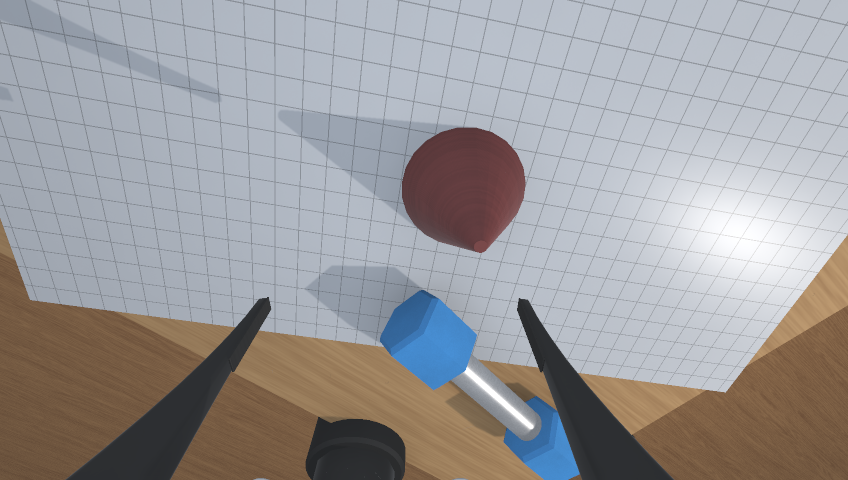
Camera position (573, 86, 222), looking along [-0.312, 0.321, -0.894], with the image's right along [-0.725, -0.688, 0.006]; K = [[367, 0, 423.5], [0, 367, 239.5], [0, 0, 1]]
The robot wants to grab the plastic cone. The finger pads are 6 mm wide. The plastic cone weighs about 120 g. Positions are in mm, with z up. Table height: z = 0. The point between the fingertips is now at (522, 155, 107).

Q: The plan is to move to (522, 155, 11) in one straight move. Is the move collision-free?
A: No

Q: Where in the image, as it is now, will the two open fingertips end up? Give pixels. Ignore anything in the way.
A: (327, 209) and (481, 210)

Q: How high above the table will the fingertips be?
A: 11 mm

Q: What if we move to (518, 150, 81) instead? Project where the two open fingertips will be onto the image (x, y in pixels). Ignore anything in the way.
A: (304, 268) and (517, 268)
